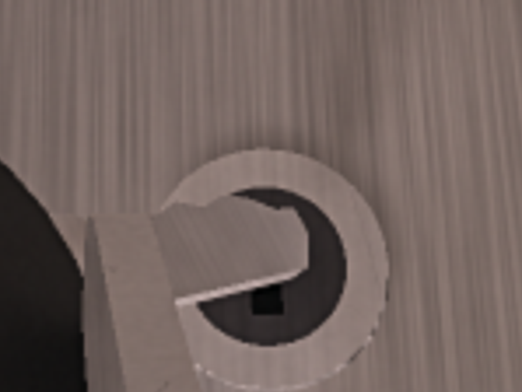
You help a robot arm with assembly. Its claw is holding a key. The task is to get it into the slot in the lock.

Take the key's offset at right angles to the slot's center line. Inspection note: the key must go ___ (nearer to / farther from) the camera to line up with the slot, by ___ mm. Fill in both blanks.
Nearer to, 1.3 mm
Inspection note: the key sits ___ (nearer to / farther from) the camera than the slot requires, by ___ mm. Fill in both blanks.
Farther from, 1.3 mm
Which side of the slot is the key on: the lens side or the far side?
the far side
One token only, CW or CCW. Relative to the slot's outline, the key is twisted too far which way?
CCW
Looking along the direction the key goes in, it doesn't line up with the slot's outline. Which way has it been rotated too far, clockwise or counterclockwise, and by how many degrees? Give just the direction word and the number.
counterclockwise 24.4
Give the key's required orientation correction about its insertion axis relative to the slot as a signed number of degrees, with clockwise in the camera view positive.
24.4°
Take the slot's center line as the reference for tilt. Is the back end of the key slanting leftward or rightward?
It slants leftward.
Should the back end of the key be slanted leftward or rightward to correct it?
It should be slanted rightward.
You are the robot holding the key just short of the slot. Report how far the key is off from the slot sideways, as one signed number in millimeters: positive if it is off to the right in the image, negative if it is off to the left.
+3.0 mm
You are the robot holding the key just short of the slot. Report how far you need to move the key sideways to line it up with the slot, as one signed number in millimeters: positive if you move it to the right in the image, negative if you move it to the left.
-3.0 mm
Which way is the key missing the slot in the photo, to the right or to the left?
It's missing it to the right.
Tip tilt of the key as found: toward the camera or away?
As found, the tip is tilted 16.4° away from the camera.
